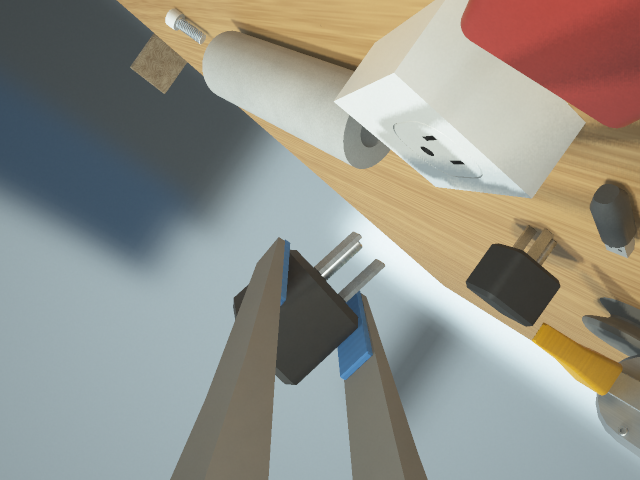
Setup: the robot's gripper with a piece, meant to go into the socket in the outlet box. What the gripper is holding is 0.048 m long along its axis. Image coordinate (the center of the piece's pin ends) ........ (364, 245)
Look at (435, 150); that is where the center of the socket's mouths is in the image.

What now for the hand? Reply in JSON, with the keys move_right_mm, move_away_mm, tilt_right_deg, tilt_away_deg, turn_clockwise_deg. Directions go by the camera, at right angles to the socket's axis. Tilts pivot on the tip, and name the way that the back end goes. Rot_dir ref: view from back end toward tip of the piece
{"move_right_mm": 1.2, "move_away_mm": -2.9, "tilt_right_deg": 12, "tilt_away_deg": 5, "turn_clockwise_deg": 0}

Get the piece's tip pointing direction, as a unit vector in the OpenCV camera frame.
[0.74, -0.67, 0.07]

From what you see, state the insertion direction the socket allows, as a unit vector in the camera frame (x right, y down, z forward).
[0.58, -0.82, -0.01]

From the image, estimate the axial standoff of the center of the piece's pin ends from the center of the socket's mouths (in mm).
38.9

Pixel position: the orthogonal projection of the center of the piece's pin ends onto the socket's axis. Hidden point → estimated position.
(367, 246)

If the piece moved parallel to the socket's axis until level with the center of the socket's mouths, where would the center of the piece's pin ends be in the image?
(431, 151)

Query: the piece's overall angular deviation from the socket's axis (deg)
13.3
